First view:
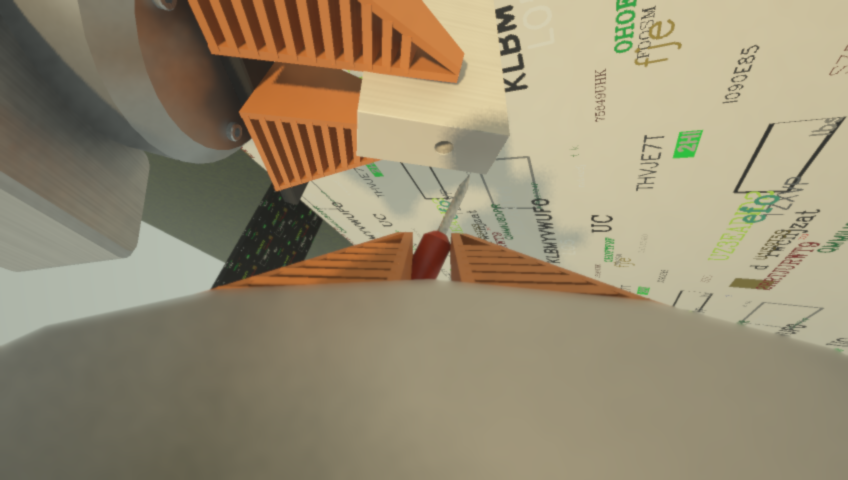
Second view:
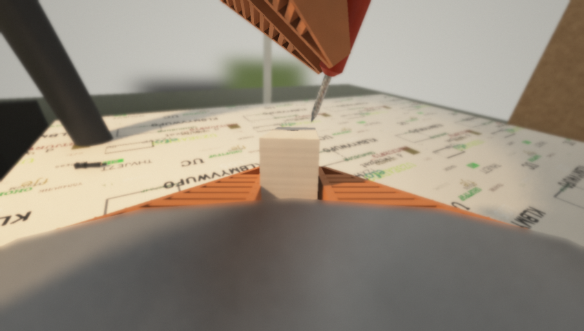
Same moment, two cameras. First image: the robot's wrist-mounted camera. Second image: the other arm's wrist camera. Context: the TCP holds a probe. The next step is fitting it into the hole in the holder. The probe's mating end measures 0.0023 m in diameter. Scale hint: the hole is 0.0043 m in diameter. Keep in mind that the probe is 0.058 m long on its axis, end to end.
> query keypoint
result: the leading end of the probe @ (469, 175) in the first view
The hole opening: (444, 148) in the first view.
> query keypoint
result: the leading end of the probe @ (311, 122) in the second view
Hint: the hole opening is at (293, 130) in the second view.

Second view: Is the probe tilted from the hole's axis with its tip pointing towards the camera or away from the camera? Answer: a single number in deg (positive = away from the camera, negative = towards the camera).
23
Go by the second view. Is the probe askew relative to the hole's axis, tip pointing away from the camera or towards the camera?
away
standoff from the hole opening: 2.2 mm
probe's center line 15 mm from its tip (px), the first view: (443, 229)
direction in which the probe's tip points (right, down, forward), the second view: [-0.27, 0.76, 0.59]
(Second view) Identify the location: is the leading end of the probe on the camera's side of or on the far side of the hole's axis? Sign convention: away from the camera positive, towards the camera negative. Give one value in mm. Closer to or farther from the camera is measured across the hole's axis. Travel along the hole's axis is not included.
7.6
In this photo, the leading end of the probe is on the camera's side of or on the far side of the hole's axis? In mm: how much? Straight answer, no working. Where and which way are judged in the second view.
7.6 mm to the far side
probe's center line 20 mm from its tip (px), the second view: (333, 61)
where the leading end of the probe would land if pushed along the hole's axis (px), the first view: (468, 168)
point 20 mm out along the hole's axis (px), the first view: (444, 225)
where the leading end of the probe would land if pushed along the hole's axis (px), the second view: (311, 128)
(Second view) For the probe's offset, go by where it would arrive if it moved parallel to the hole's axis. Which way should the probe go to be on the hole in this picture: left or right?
left
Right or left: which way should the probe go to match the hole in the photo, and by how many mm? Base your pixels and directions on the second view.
Left, 5.9 mm
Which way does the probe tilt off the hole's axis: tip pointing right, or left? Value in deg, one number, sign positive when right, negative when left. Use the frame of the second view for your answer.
-16
